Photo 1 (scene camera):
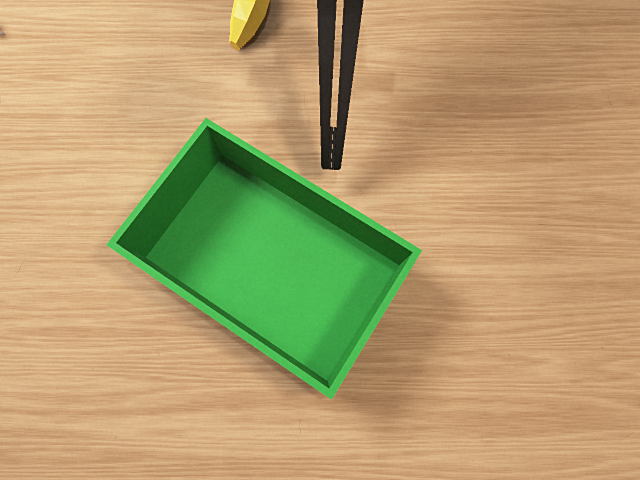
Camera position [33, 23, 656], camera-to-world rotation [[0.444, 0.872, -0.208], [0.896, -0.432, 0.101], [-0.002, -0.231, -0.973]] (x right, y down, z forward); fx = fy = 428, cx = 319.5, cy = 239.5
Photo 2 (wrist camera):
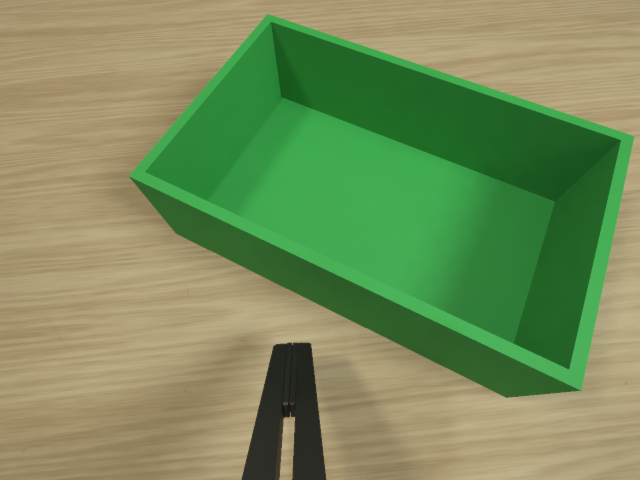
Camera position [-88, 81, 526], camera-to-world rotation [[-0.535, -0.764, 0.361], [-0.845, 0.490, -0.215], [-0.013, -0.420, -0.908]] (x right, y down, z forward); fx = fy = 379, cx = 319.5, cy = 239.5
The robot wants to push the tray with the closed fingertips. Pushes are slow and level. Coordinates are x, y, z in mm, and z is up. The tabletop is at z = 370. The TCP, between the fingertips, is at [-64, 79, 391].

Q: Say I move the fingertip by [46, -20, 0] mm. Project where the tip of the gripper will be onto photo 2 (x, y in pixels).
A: [277, 221]

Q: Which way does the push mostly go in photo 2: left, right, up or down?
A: up

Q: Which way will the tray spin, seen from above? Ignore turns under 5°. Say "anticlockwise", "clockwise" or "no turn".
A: clockwise

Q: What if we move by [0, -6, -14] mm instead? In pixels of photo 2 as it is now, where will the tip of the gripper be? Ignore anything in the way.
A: [310, 345]

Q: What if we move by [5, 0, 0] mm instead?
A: [286, 336]

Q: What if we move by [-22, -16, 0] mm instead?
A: [366, 378]
